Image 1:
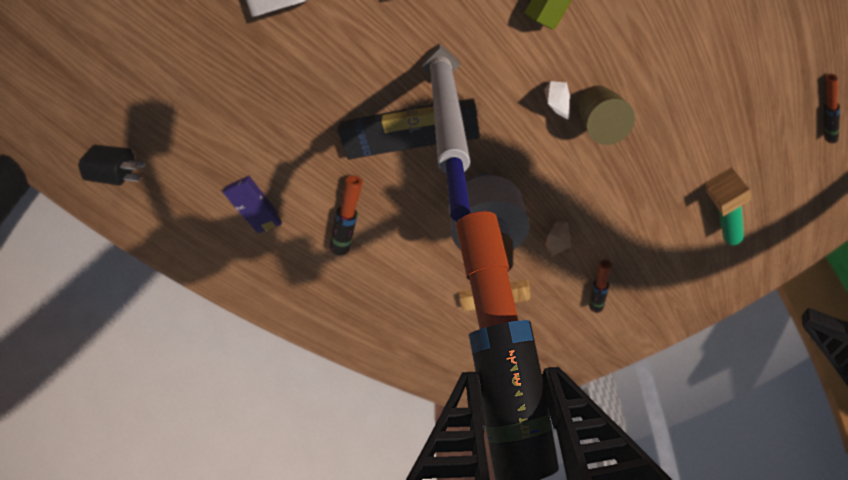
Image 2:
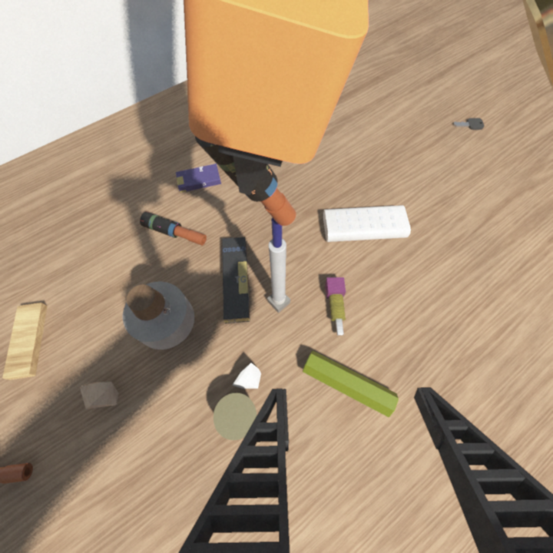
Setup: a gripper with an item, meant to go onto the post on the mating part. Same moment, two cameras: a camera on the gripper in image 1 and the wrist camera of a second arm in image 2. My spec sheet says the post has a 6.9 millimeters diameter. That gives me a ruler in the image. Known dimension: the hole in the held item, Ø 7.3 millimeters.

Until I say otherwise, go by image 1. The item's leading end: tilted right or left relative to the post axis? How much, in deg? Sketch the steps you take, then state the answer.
Leading end at (475,220)
50 mm back along its center line: (510,382)
If it were straight, that would be at (496,368)
The difference has a component of 15.0 px right
At about 3.89 px/mm, that's 15.0 / 3.89 = 3.9 mm
Its tail end leans asin(3.9 / 50) = 4° that way, so its leading end points left
So: 4° left

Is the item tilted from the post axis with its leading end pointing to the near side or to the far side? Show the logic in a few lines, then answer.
If it were straight, the item would be seen about 44° from end-on
It's seen about 67° from end-on
Its tail end leans 67 - 44 = 23° to the far side, so its leading end points to the near side
So: Near side

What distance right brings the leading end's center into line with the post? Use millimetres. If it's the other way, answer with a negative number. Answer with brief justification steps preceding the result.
Leading end at (475,220), post at (460,216)
Gap along the axis ≈ 8.8 mm
Pushed straight on, it lands at (472,202)
Its miss has a component of 14.1 px right
Scale that way ≈ 3.01 px/mm
Offset = 14.1 / 3.01 = 4.7 mm
So: -4.7

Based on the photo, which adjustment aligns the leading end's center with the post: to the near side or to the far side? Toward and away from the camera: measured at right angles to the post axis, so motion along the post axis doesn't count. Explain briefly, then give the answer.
Image 1: leading end at (475,220), post at (460,216)
Image 2: leading end at (286,216), post at (276,219)
Let g be the gap along the axis, d the offset away from image 1's camera, and s the offset to the right in image 1
s ≈ 4.7 mm
In image 1 it looks 1.9 mm out along the axis: 0.68 g + 0.73 d - 0.02 s = 1.9
In image 2 it looks 5.7 mm across the axis (right is positive): -1.0 d + 0.06 s = 5.7
Solving: g = 8.7 mm, d = -5.4 mm
So: Far side

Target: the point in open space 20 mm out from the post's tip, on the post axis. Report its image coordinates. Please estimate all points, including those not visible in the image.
(465,261)

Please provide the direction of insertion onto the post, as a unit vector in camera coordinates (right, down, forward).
[-0.02, -0.72, 0.69]

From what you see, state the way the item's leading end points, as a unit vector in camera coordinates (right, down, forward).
[-0.16, -0.91, 0.37]

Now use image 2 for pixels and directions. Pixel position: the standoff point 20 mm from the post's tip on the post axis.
(276,198)

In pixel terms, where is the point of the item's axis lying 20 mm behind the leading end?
(272,199)

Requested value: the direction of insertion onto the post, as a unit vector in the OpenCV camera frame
[0.02, 0.43, 0.90]

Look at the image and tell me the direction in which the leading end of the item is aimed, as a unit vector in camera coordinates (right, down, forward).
[0.39, 0.29, 0.87]

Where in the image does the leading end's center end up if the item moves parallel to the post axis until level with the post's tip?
(285,224)

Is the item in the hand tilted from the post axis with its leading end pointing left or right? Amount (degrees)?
22° right

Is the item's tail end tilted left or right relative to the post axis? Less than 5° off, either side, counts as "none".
Left
